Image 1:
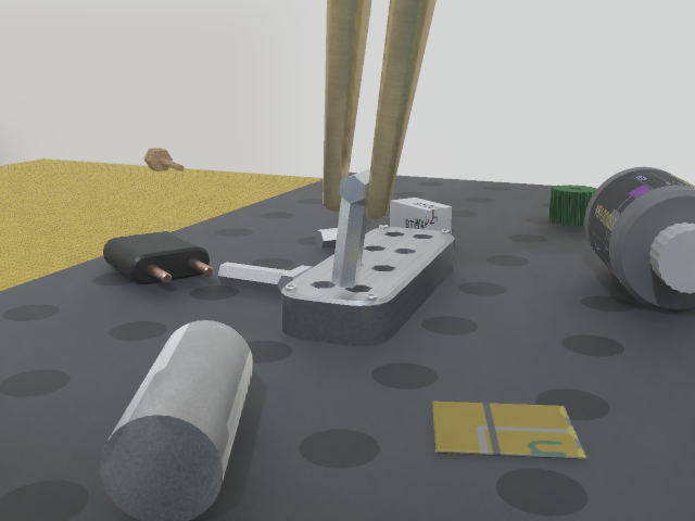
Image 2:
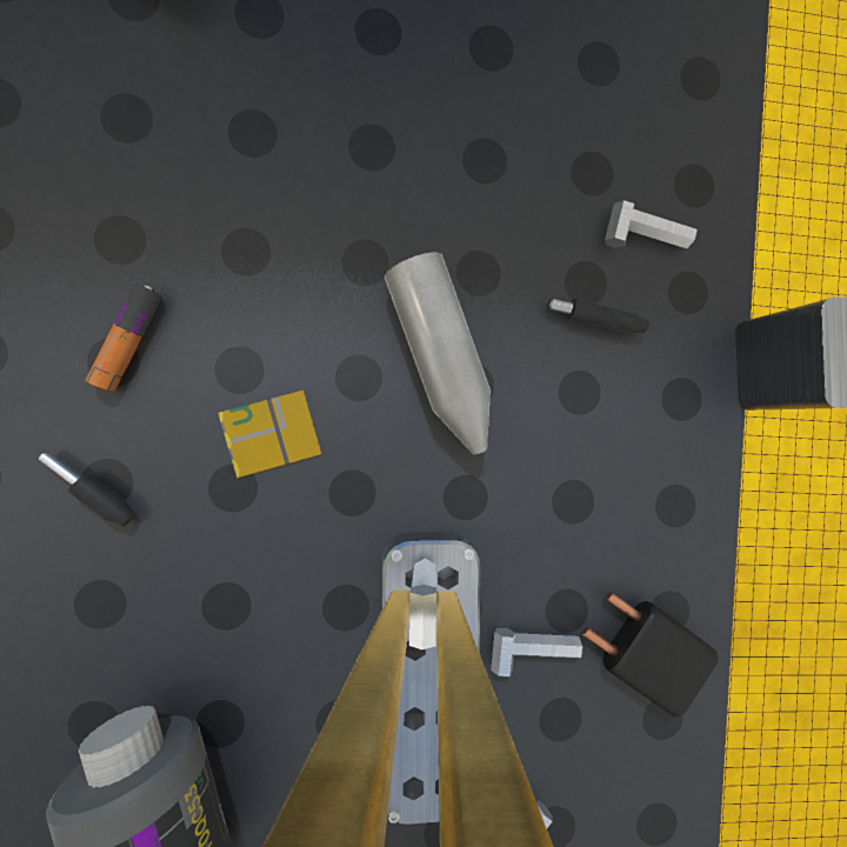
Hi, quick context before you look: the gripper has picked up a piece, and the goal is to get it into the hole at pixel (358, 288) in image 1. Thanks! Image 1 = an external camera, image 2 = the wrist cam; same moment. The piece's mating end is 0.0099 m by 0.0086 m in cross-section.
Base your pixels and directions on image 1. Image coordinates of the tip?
x=344, y=284
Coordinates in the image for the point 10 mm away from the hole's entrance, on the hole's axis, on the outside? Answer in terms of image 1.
x=358, y=261
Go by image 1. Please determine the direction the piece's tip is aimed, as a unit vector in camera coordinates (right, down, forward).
[-0.11, 0.95, 0.30]
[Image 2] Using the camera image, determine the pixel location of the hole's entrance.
x=416, y=578
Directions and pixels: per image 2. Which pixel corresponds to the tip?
x=425, y=569
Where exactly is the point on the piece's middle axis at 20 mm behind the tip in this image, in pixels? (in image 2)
x=424, y=587
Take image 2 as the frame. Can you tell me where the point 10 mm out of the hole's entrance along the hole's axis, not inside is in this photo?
x=418, y=587
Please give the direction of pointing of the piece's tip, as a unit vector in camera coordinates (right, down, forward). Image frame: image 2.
[0.02, 0.00, 1.00]
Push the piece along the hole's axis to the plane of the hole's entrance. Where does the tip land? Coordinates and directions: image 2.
x=424, y=567
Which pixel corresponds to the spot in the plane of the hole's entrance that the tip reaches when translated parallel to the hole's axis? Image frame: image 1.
x=344, y=291
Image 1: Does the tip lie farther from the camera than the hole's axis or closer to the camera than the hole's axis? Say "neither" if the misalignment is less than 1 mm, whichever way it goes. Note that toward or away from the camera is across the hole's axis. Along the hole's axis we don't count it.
closer
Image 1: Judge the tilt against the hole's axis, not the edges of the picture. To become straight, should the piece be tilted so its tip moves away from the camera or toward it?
It should be tilted so its tip moves toward the camera.
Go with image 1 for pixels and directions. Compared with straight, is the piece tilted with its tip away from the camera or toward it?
It's tilted with its tip away from the camera.
